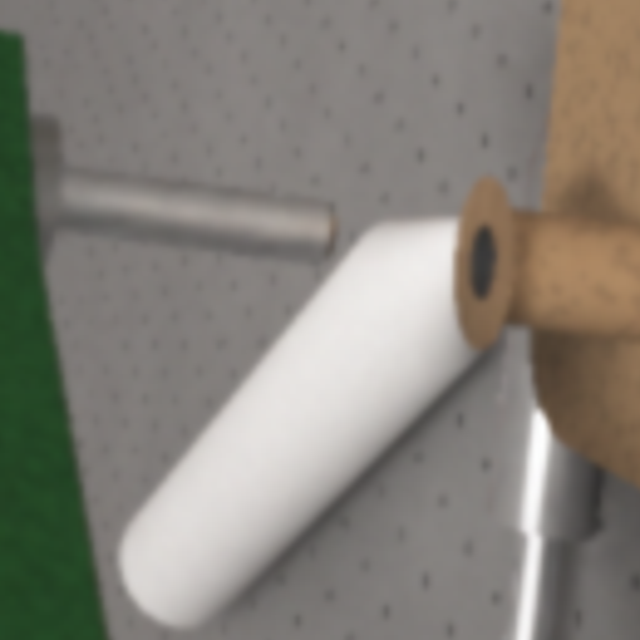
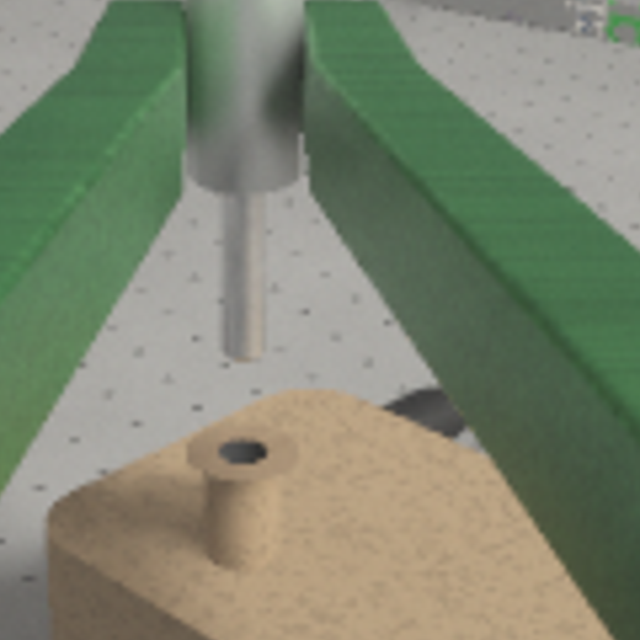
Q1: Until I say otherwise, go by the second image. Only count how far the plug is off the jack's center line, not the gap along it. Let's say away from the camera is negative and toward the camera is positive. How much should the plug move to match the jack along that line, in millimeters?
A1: +0.6 mm
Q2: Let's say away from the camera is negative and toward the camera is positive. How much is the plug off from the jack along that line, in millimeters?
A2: -0.6 mm
